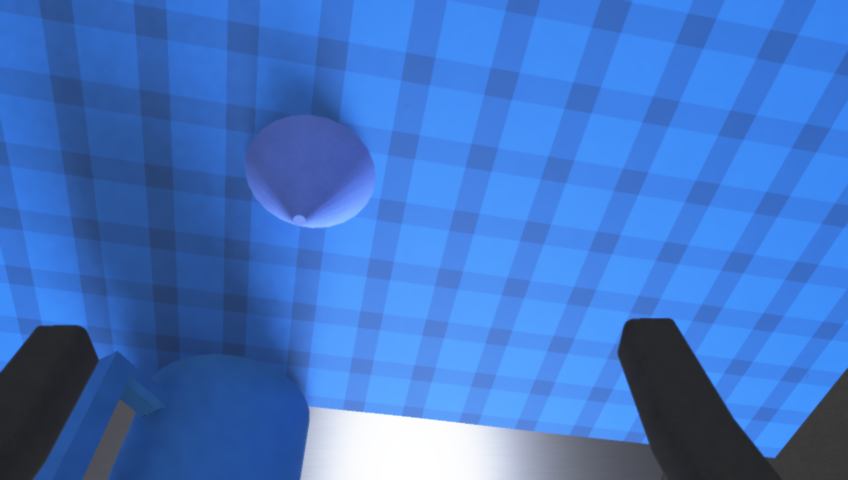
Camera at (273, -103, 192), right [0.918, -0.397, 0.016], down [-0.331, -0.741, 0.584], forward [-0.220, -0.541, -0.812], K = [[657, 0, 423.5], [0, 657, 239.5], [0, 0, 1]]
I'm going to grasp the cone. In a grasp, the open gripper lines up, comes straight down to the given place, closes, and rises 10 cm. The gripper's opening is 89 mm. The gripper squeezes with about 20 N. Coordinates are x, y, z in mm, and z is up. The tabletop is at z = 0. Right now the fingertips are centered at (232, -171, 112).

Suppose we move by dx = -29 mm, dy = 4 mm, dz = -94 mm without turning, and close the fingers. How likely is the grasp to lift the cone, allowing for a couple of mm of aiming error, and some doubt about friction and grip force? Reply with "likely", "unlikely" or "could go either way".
unlikely

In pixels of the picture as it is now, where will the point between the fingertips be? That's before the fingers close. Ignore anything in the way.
(282, 133)

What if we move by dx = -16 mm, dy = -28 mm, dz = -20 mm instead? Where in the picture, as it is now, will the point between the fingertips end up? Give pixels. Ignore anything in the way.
(355, 381)
